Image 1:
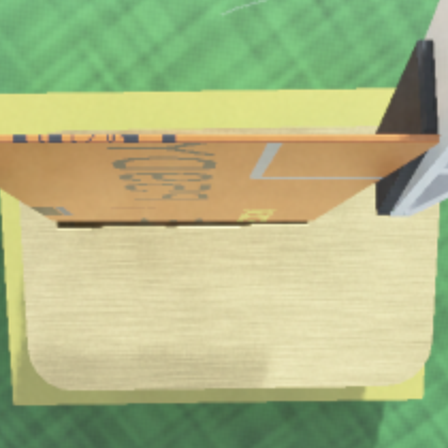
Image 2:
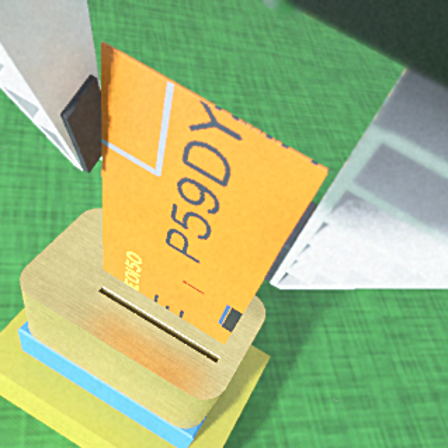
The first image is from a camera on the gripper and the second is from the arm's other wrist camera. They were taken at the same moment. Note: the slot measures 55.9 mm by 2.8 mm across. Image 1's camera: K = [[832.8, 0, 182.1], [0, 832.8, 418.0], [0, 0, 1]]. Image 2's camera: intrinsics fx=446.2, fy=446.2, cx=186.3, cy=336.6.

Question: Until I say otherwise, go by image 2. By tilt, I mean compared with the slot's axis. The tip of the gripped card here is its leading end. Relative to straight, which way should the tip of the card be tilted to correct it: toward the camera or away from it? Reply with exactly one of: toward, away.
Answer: toward
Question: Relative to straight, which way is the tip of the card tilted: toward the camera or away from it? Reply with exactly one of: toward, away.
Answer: away
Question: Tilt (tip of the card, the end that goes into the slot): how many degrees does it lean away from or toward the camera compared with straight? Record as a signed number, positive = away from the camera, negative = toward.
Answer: 5.2°
